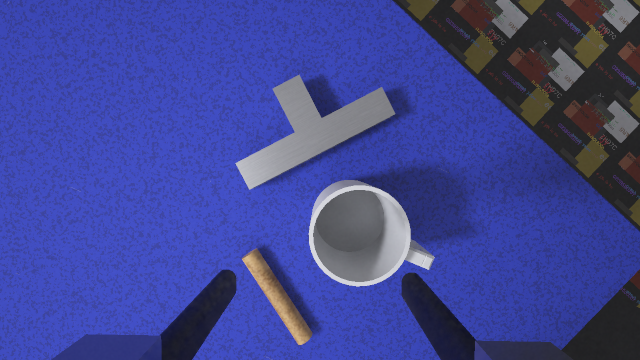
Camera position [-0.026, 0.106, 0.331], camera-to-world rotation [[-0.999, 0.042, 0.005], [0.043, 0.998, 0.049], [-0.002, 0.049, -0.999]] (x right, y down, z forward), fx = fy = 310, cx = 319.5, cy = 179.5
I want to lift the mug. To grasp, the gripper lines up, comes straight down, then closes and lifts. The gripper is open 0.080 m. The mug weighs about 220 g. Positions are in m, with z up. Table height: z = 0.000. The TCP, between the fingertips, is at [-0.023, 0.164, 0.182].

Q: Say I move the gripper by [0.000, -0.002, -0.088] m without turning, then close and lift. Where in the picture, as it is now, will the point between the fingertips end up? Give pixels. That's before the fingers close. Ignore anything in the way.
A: [318, 238]

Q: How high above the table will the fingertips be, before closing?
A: 0.094 m

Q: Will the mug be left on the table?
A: Yes.

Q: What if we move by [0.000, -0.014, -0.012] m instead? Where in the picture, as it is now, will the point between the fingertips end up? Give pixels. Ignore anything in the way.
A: [317, 248]

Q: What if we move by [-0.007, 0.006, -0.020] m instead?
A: [331, 280]

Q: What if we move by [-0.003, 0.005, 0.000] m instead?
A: [325, 293]
